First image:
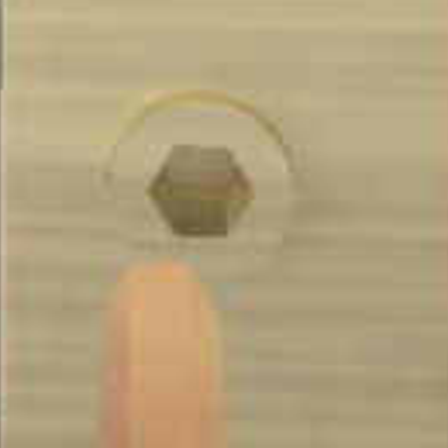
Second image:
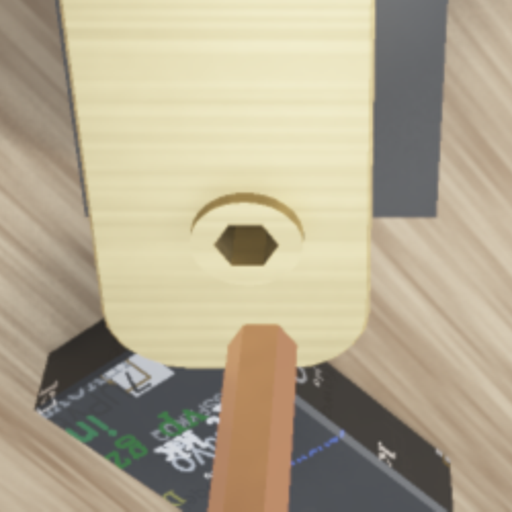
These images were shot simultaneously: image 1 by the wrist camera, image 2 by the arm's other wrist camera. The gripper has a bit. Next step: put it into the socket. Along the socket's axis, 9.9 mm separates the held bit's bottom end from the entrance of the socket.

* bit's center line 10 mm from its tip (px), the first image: x=162, y=435
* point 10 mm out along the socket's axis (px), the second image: x=235, y=350
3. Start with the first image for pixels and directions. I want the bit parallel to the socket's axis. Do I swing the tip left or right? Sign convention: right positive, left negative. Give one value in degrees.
1
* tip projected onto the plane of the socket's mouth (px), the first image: x=160, y=207
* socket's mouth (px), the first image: x=201, y=191
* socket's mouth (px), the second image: x=246, y=245
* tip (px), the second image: x=263, y=341
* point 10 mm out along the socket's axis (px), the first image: x=205, y=293
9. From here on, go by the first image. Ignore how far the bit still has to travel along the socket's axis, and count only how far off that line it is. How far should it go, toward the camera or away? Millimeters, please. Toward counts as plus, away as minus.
+0.8 mm
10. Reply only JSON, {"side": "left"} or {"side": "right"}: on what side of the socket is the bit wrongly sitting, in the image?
{"side": "left"}
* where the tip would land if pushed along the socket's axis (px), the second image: x=270, y=237
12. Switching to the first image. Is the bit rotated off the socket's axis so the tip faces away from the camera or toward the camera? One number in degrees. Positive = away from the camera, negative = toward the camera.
1
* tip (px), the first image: x=159, y=309
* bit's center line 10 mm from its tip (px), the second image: x=251, y=471
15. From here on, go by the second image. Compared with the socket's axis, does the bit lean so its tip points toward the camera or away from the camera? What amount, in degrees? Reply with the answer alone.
1° toward
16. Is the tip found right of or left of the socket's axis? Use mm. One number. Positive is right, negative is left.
1.8
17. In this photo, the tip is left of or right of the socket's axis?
right
